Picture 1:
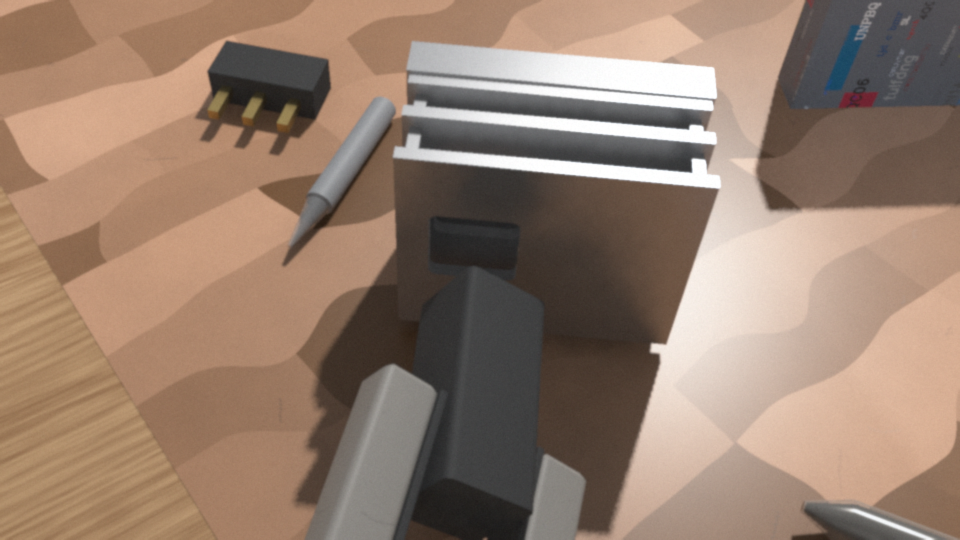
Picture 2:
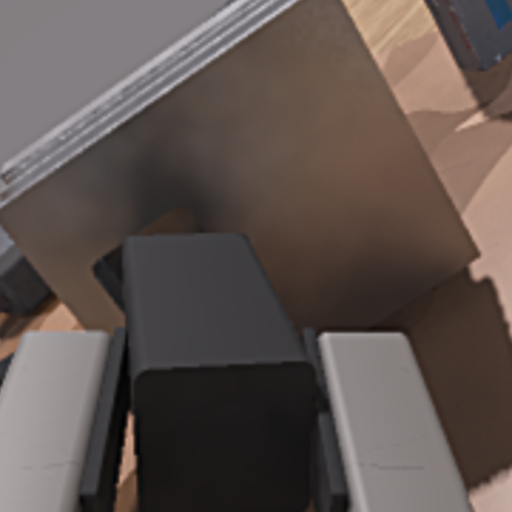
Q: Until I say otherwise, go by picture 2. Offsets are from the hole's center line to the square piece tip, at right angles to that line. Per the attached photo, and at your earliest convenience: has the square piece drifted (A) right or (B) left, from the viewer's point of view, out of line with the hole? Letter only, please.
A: A

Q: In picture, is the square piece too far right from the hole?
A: Yes

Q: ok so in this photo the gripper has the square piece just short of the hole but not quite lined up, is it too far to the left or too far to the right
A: too far to the right

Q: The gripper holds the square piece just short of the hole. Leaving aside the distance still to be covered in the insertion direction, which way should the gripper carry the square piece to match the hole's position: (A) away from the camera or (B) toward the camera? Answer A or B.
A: A

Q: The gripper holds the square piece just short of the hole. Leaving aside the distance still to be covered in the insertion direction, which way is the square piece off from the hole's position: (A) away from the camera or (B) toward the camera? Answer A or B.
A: B

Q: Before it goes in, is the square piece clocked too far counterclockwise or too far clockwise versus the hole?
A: clockwise

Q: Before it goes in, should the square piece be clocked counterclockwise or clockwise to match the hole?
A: counterclockwise
